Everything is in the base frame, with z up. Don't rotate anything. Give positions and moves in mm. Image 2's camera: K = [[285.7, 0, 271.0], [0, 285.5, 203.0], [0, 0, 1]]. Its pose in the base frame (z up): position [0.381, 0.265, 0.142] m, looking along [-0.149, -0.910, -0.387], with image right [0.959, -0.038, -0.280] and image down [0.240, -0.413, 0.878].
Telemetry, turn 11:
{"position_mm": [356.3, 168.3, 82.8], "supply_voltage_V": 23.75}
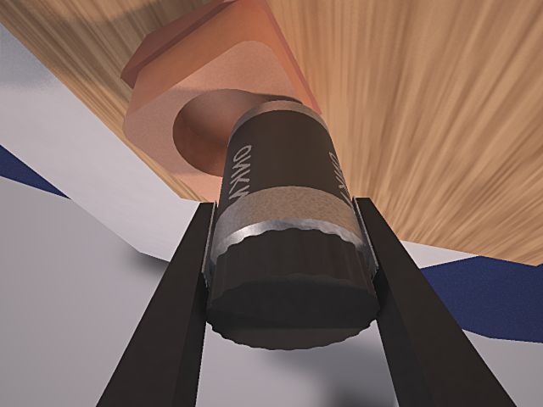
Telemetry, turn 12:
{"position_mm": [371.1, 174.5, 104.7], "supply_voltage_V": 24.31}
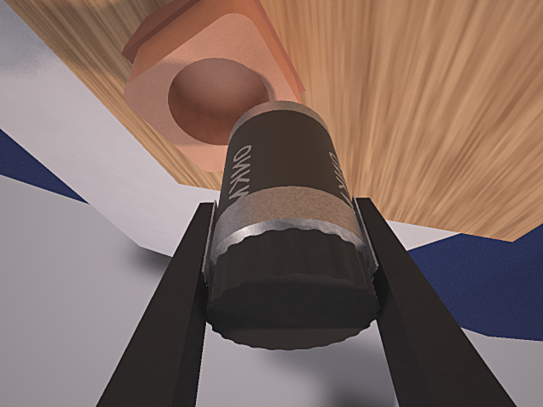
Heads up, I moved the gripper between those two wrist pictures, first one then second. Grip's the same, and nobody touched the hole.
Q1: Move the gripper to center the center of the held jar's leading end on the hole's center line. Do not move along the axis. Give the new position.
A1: [346.9, 175.8, 114.7]

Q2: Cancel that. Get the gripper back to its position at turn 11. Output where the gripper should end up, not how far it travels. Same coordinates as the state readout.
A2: [356.3, 168.3, 82.8]

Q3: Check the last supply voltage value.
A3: 24.31 V
